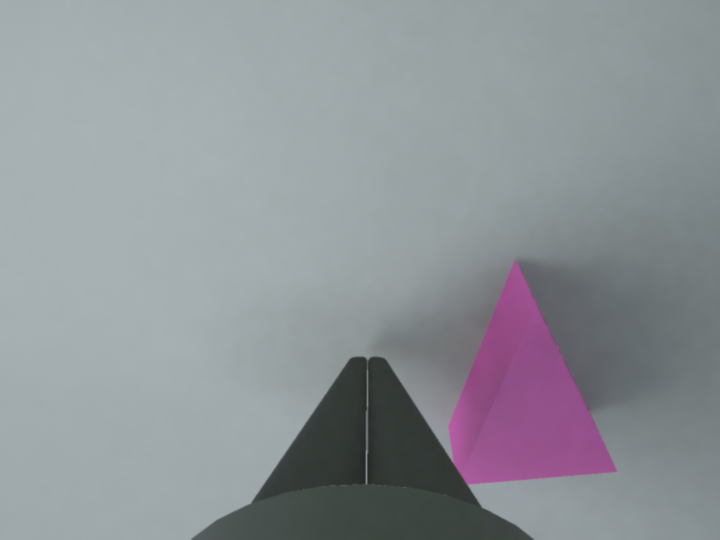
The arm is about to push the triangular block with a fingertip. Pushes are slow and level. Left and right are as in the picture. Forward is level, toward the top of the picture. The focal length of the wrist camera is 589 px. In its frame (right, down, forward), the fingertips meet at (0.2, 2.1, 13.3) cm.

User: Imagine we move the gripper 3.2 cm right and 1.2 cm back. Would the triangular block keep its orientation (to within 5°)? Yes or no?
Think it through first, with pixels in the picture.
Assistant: The push goes from (367, 362) to (505, 403).
In the picture, it goes mostly right.
The center of mass is at (526, 398). Projected to the push's height, it's at (522, 387).
The push's line passes below the center of mass.
Pushing right, below the center of mass, turns it counterclockwise.
Answer: No
